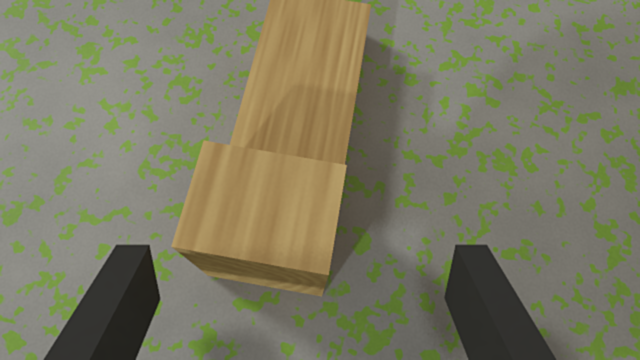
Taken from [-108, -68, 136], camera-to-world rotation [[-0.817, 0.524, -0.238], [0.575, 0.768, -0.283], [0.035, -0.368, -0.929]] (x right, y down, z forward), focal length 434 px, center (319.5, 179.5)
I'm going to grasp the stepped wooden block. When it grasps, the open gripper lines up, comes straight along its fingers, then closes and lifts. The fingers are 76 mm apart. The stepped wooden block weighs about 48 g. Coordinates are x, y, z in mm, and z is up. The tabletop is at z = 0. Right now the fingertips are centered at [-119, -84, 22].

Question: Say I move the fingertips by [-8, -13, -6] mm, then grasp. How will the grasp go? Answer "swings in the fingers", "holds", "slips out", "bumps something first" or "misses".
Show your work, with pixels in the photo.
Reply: Open fingertips: [169, 219] and [432, 220]
Their height above the table: 16 mm
Way in: clear.
The fingers overlap it by 30 mm from their tips.
Width at the pads: 36 mm
Once gripped, the pads press on it head-on.
Weight: about 48 g
Center of mass: [288, 150]
The pads can hold that.
Answer: holds
